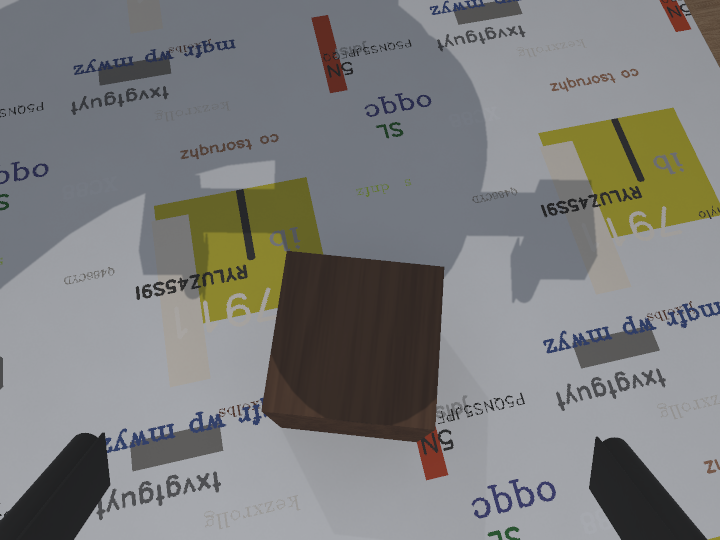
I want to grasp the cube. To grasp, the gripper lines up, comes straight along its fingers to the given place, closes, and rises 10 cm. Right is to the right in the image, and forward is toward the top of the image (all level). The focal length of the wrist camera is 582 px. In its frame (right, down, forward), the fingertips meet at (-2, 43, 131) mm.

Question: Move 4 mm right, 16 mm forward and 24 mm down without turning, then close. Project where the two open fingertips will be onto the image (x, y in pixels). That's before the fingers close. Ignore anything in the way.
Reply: (166, 402) and (564, 406)

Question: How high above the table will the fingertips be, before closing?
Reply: 54 mm

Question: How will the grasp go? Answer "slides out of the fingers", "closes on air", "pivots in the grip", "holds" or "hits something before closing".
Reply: closes on air
